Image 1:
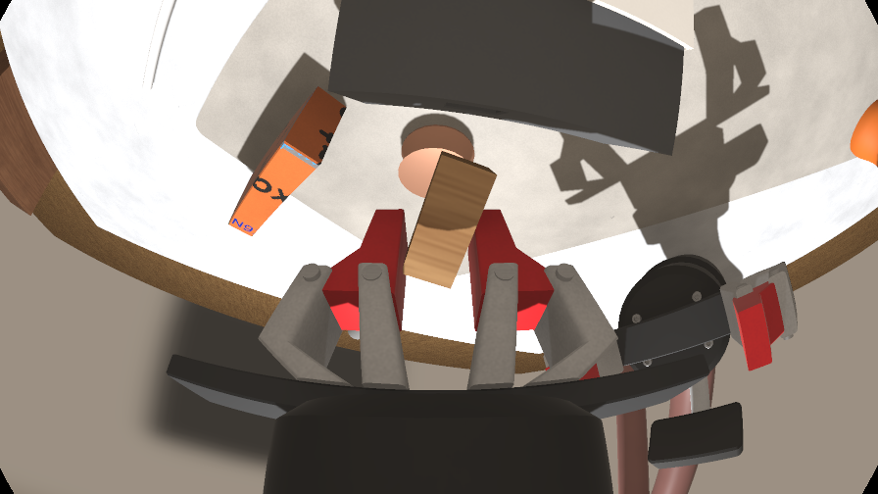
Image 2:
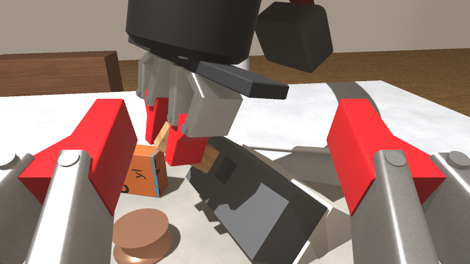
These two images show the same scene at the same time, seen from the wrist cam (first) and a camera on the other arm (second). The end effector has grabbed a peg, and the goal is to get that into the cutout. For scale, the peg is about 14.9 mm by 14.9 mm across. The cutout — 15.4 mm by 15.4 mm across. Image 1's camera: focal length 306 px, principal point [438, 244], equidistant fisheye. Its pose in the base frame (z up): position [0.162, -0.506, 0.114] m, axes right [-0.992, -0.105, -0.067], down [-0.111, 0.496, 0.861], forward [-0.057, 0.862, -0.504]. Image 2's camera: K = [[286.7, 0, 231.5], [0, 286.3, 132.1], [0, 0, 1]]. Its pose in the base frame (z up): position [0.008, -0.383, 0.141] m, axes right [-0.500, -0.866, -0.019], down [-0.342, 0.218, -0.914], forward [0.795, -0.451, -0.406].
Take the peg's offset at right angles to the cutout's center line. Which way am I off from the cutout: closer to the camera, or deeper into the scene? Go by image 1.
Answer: Closer to the camera.
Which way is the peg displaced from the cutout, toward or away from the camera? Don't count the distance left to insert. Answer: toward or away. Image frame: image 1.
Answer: toward
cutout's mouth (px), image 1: [473, 109]
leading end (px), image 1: [467, 161]
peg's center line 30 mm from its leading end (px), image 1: [431, 257]
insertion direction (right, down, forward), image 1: [0.12, -0.92, -0.36]
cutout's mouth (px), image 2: [224, 169]
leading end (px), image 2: [210, 159]
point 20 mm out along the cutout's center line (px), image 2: [201, 159]
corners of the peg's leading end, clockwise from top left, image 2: [212, 145], [219, 152], [207, 173], [201, 165]
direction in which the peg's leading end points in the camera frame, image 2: [0.78, 0.45, 0.42]
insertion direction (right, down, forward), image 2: [0.69, 0.40, 0.61]
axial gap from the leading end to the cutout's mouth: 14.7 mm
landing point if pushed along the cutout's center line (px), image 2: [226, 166]
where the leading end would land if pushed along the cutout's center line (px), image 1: [475, 108]
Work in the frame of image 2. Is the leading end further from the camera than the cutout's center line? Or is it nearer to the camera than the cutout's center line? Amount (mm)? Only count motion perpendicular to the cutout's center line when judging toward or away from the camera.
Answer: nearer, 0.6 mm
